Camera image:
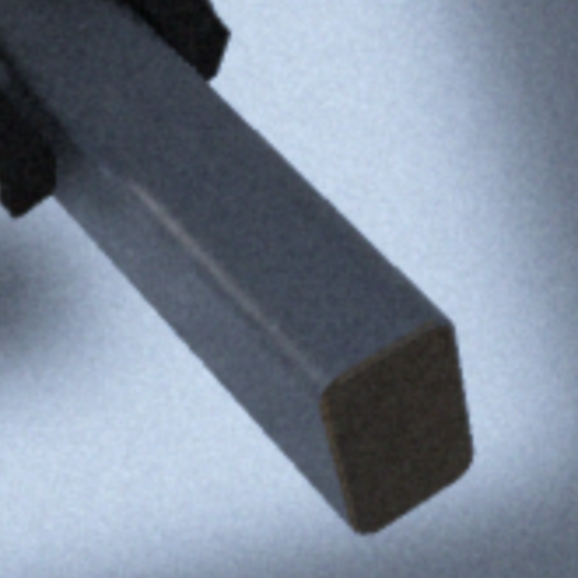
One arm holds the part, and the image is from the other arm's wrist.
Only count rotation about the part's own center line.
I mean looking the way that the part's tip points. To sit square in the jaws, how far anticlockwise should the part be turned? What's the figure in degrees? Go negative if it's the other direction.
-6.9
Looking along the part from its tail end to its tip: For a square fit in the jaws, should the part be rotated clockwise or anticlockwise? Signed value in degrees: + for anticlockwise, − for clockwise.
-6.9
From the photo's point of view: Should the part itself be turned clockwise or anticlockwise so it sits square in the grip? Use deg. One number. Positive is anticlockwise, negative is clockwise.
6.9
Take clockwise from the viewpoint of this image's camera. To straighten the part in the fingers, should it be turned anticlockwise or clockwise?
Anticlockwise
